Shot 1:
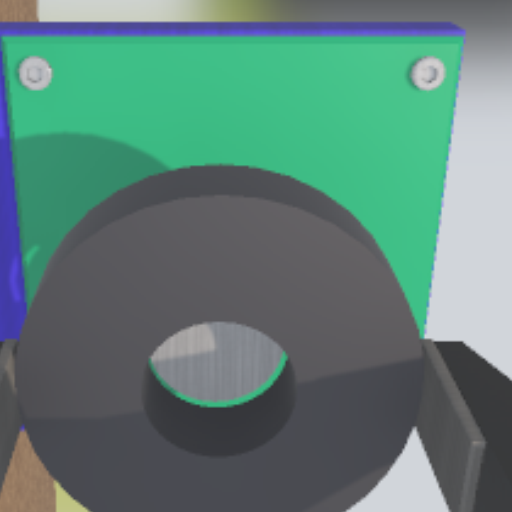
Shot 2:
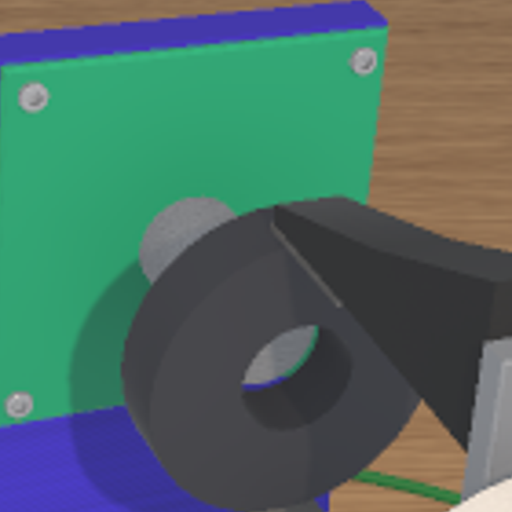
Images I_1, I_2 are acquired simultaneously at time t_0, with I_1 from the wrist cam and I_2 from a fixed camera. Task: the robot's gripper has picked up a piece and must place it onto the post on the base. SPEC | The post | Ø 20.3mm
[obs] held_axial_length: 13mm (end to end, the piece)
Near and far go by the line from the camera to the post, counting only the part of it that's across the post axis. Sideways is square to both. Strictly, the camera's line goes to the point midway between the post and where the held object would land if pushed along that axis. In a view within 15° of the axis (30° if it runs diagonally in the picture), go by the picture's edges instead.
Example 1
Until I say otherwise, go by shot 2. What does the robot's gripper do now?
It's lined up and straight, so guide it straight on.
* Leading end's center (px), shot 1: (217, 346)
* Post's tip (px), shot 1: (215, 342)
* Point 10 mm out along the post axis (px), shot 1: (217, 375)
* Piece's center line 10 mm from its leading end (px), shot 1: (218, 380)
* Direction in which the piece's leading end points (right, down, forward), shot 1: [0.00, -0.48, 0.88]
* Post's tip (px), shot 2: (262, 335)
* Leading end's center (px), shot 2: (265, 338)
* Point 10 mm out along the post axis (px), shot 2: (286, 365)
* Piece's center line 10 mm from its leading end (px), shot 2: (289, 368)
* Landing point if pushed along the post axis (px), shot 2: (262, 334)
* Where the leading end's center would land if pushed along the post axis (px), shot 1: (217, 342)
